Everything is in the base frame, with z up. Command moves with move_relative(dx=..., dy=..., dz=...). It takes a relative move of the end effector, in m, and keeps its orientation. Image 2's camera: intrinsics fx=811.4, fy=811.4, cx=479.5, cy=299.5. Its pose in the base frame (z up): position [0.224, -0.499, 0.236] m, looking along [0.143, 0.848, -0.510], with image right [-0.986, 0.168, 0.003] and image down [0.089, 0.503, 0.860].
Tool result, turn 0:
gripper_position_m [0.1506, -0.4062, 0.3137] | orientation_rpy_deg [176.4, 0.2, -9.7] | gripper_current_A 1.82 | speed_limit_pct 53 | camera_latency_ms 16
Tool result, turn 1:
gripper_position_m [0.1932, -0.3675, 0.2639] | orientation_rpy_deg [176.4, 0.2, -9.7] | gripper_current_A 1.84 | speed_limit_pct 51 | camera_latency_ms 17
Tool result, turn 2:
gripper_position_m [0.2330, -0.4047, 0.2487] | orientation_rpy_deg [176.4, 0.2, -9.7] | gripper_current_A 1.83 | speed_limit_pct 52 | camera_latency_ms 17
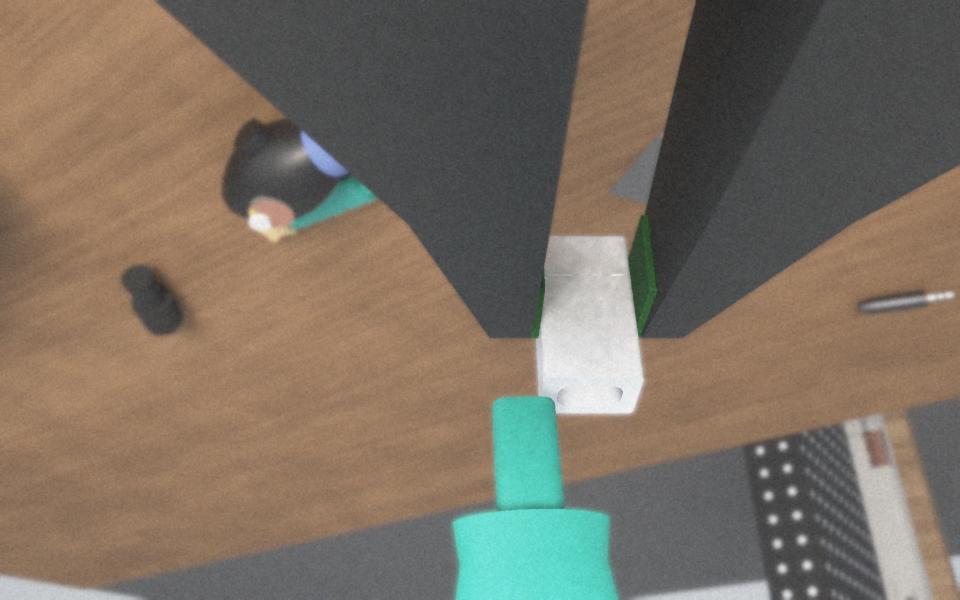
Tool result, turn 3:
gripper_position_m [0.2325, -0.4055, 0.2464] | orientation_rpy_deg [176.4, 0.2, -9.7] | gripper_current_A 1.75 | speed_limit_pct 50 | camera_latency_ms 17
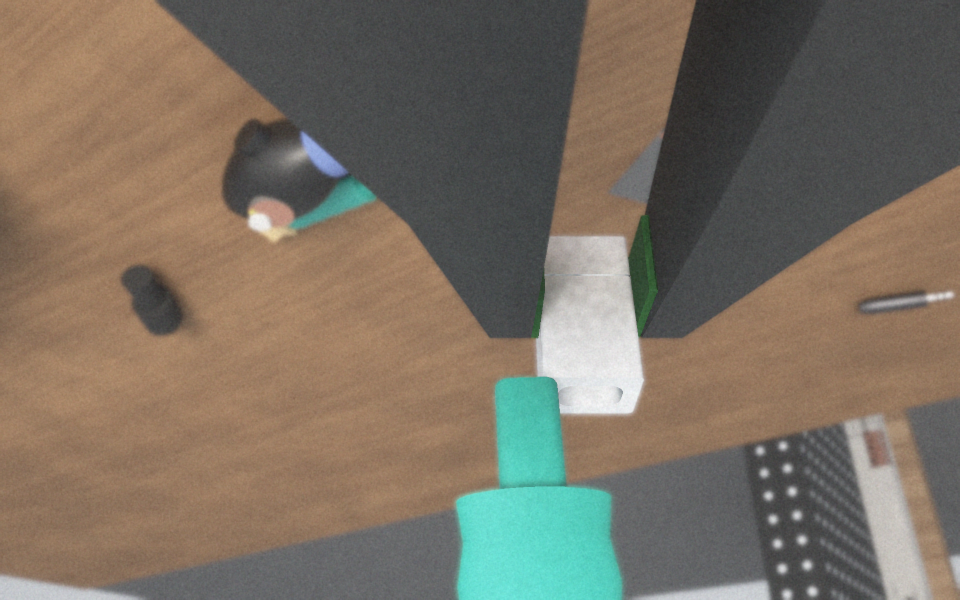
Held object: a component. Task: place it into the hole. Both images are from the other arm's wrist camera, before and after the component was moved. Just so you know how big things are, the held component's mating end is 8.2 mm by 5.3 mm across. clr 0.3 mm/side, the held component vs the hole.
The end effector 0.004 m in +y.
move_relative(dx=0.0000, dy=0.0040, dz=0.0000)
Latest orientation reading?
[176.4, 0.2, -9.7]
